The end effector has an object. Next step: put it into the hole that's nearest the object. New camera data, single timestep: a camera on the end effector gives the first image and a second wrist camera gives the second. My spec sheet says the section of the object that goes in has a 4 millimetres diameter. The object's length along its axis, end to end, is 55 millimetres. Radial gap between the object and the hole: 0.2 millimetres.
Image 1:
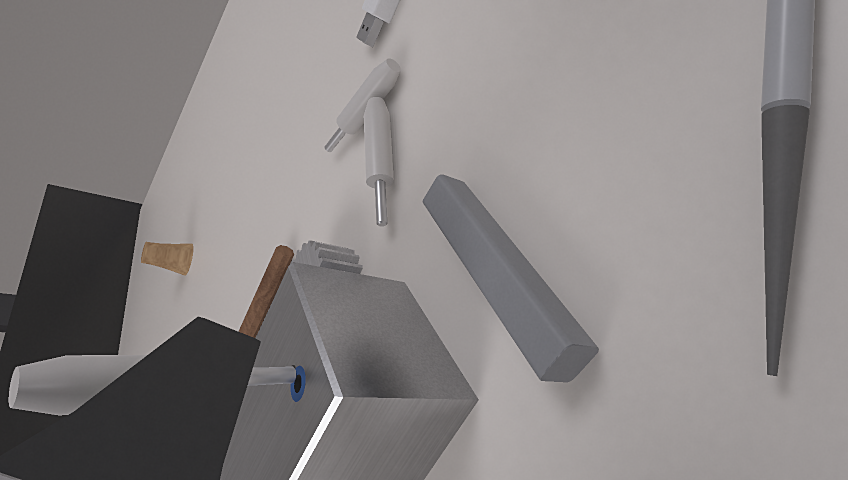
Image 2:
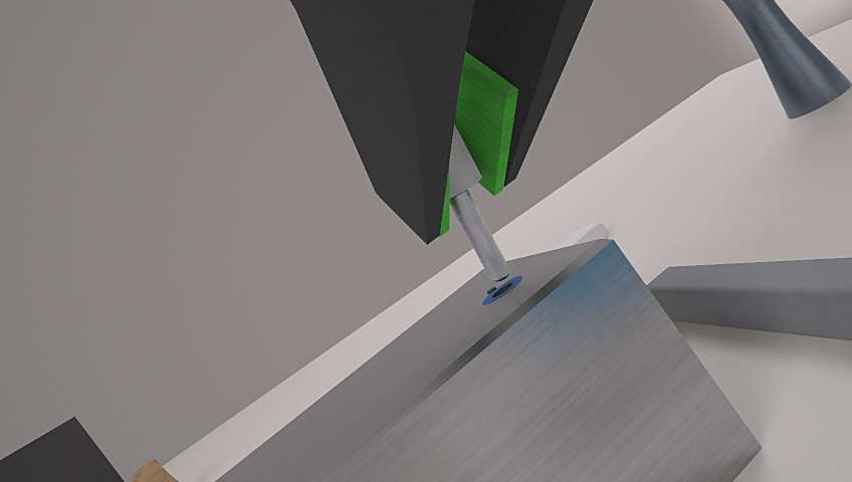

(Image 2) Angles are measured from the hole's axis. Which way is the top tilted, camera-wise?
Toward the camera.
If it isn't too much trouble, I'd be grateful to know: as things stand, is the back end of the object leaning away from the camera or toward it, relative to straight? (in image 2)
Toward
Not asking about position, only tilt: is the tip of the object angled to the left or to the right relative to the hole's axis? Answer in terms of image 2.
left
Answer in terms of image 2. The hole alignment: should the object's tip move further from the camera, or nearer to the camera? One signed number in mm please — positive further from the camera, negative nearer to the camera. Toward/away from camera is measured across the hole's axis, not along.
-1.7
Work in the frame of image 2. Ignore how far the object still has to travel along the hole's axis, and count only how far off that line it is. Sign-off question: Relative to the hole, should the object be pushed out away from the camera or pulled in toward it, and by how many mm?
In toward the camera, 1.7 mm
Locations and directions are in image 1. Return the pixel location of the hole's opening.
[298, 383]
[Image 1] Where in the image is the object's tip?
[293, 374]
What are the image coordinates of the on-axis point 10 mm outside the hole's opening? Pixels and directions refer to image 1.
[258, 382]
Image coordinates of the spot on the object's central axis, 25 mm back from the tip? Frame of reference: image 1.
[192, 379]
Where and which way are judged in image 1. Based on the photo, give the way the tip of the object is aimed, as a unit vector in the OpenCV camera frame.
[0.67, 0.16, 0.72]
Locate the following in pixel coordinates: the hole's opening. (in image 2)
[502, 290]
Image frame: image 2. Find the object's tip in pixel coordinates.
[502, 277]
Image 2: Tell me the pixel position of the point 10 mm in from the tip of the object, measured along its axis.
[476, 230]
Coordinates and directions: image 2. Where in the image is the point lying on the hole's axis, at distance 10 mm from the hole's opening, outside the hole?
[469, 245]
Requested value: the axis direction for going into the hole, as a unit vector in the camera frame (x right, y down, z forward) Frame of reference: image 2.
[0.59, 0.81, 0.03]
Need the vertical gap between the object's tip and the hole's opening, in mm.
1.6
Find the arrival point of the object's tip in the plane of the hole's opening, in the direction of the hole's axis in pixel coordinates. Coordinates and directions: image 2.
[507, 284]
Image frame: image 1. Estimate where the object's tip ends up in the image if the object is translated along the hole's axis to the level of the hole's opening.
[299, 375]
